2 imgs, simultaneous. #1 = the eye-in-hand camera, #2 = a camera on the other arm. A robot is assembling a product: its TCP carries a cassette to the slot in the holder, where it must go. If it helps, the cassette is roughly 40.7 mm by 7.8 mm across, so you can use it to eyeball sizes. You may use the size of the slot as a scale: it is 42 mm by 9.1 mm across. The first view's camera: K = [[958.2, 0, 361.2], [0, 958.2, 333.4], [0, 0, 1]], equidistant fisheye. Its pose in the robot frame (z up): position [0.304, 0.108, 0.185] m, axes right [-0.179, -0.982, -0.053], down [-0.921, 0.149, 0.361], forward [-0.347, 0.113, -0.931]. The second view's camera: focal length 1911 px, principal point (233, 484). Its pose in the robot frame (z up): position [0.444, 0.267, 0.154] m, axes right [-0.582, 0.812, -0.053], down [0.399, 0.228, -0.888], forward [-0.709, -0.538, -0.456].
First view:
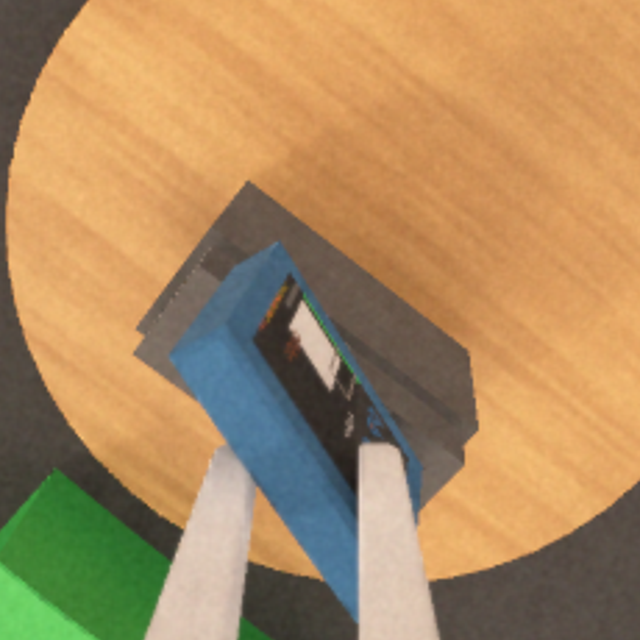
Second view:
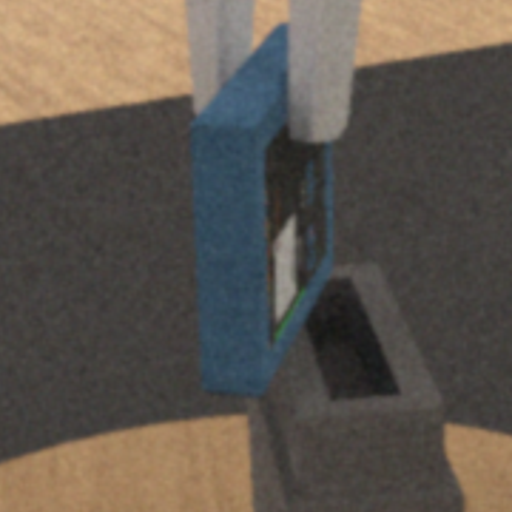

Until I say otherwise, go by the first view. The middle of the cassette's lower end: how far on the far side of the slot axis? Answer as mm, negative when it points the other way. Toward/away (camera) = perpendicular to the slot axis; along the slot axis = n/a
-9.0
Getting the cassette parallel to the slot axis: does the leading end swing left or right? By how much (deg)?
left, 2.3 degrees
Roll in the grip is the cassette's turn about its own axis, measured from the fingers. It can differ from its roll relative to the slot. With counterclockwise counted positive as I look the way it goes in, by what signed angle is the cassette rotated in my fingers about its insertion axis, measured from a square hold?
30.9°
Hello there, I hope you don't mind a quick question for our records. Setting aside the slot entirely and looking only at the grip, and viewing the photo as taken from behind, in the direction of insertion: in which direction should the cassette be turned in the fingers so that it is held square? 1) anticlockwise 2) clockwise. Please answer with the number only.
2
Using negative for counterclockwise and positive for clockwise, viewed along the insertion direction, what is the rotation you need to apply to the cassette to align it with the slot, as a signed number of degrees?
-20.6°
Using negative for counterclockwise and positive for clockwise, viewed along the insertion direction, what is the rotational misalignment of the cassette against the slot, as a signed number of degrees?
+20.6°
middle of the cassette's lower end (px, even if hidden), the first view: (331, 367)
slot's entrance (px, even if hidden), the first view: (299, 410)
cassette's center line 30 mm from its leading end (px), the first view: (301, 463)
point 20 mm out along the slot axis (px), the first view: (282, 475)
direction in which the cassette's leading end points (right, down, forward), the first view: [0.09, -0.35, 0.93]
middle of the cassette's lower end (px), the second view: (271, 332)
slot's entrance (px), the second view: (341, 334)
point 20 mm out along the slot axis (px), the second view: (337, 192)
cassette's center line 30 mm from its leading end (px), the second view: (266, 116)
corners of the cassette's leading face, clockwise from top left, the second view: (284, 275), (324, 278), (257, 398), (212, 394)
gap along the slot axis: 1.5 mm
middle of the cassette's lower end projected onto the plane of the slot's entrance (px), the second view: (272, 342)
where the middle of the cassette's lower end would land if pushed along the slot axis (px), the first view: (332, 363)
